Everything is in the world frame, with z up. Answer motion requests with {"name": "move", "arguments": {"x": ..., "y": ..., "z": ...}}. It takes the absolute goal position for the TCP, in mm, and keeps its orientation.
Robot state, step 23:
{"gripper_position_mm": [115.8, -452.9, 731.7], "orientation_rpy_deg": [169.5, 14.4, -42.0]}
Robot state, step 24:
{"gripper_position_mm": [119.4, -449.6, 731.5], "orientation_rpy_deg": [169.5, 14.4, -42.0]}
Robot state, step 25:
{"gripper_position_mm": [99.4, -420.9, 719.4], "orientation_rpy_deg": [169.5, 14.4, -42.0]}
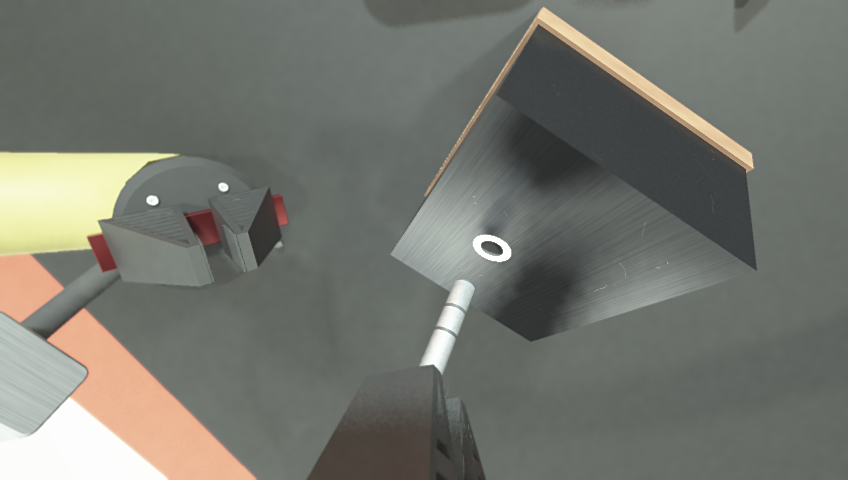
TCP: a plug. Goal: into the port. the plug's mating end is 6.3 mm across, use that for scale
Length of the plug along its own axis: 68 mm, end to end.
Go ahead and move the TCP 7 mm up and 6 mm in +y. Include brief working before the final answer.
Now at [99.4, -420.9, 719.4]
Move by [0.0, 6.0, 7.0]
x: 99.4 + 0.0 = 99.4
y: -420.9 + 6.0 = -414.9
z: 719.4 + 7.0 = 726.4
Answer: {"name": "move", "arguments": {"x": 99.4, "y": -414.9, "z": 726.4}}
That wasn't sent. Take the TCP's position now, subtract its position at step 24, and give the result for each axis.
[-20.0, 28.7, -12.1]
